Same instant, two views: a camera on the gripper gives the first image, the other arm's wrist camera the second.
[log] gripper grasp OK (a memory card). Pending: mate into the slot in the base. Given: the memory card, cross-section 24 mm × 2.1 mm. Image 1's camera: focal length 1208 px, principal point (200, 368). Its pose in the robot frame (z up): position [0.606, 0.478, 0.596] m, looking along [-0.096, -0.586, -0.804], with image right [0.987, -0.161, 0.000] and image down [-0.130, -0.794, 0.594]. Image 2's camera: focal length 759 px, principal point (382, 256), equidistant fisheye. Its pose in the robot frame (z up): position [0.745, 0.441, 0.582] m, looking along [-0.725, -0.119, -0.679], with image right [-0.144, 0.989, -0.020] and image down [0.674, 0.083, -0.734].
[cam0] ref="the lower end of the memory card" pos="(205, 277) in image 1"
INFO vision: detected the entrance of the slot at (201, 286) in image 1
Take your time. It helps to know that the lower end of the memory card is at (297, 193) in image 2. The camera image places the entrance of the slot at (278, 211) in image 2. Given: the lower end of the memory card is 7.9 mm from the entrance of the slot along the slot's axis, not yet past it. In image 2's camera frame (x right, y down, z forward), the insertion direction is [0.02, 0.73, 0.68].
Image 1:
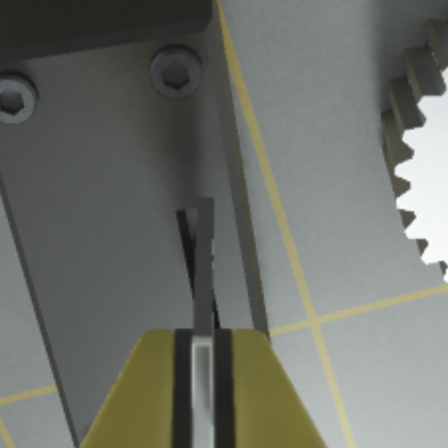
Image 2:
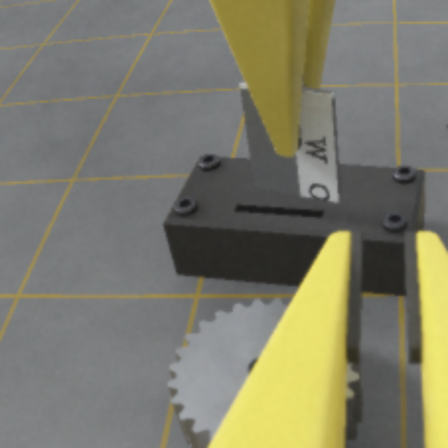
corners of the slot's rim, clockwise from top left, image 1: (175, 210), (198, 207), (226, 356), (204, 359)
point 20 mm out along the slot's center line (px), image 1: (202, 371)
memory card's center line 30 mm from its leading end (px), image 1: (202, 420)
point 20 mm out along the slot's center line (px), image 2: (270, 150)
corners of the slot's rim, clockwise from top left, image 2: (236, 204), (324, 210), (322, 218), (233, 211)
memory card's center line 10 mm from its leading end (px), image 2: (293, 162)
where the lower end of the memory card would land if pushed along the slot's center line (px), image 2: (300, 216)
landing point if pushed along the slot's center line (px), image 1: (205, 246)
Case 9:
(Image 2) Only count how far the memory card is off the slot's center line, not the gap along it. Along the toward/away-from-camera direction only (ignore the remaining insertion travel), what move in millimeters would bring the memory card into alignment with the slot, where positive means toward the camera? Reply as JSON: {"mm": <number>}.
{"mm": -3}
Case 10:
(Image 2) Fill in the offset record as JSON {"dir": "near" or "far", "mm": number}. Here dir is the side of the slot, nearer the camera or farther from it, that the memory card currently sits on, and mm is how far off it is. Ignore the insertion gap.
{"dir": "near", "mm": 3}
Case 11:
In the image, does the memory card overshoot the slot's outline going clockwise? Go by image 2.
Yes.
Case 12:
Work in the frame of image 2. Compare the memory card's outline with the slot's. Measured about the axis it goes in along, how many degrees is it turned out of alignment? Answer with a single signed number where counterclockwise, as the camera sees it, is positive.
-9 degrees
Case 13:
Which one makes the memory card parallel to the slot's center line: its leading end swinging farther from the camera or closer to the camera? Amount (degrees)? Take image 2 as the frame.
farther, 1°
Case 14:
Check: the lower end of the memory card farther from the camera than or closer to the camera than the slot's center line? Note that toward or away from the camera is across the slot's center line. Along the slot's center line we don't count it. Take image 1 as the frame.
closer
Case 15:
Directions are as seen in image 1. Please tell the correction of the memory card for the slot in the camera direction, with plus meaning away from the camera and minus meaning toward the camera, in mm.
+7 mm
